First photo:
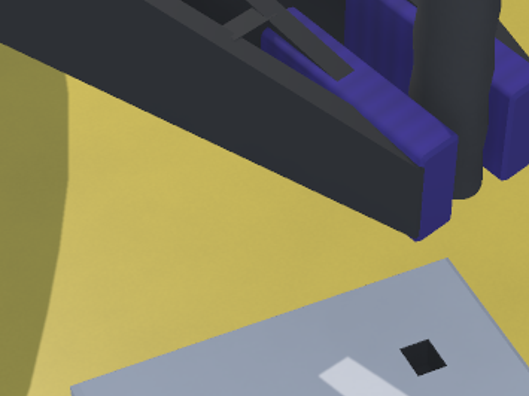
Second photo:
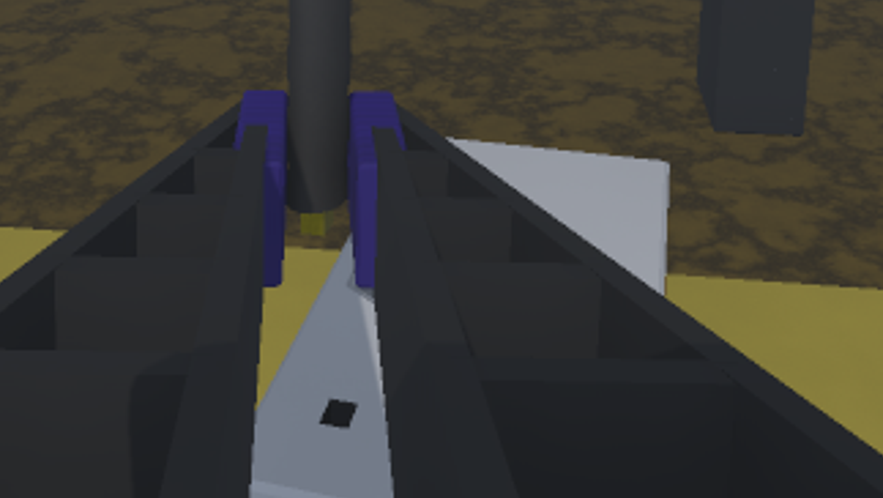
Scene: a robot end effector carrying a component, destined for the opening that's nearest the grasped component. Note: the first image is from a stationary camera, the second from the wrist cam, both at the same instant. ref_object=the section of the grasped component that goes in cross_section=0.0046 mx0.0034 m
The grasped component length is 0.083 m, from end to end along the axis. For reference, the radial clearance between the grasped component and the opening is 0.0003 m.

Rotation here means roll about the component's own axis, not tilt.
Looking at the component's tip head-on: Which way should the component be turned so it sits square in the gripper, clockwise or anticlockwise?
Clockwise
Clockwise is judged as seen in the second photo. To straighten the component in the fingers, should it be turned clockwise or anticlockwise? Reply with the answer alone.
Anticlockwise
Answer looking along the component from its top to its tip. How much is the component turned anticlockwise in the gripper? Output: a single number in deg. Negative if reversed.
-17
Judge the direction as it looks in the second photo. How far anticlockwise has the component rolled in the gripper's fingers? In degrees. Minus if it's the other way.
-17
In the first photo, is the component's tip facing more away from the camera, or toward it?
Away
